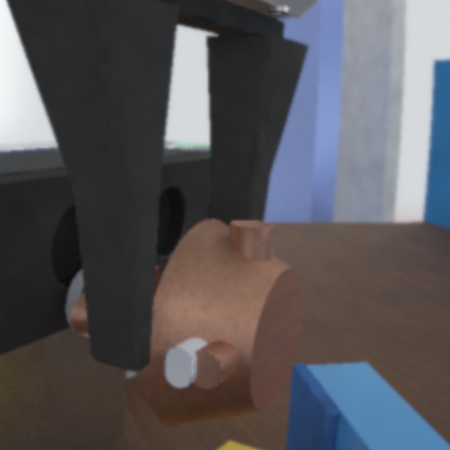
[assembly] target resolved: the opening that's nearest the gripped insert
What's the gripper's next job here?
Move the gripped insert 1.28 cm toward the top of the picture and 0.55 cm nearer to the camera. Then guide it straight in.
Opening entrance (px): (79, 246)
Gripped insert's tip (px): (87, 299)
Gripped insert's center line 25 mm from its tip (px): (172, 318)
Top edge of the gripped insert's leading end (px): (94, 265)
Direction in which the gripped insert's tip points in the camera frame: [-0.82, -0.11, 0.56]
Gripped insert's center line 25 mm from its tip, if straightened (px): (173, 318)
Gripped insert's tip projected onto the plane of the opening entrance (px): (81, 298)
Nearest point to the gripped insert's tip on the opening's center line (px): (85, 247)
